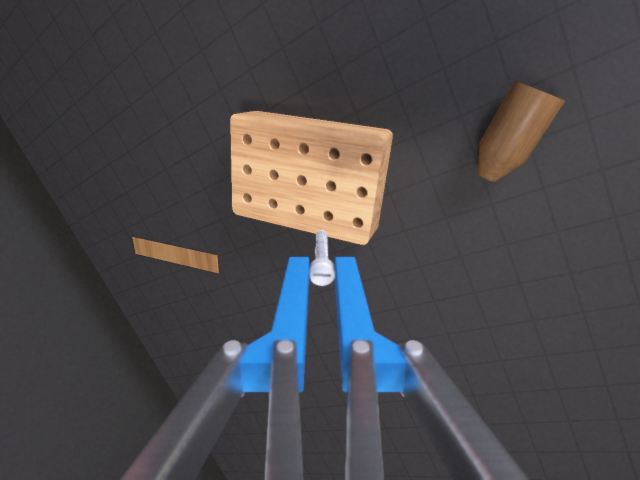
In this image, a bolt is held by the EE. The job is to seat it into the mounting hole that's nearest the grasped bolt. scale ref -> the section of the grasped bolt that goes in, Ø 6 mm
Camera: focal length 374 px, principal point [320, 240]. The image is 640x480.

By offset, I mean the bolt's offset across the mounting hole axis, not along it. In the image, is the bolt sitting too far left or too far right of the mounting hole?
Left
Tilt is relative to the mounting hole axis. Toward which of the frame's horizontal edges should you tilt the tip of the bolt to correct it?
Toward the bottom edge
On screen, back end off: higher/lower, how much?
Lower, 1.5°
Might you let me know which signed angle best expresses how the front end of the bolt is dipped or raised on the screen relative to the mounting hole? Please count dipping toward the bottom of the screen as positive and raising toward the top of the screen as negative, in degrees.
-1.5°
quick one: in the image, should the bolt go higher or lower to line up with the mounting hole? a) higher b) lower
a
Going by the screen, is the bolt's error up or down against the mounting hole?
The error is down on the screen.
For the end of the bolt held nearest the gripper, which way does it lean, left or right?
right
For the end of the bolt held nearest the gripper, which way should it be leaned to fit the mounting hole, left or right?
left
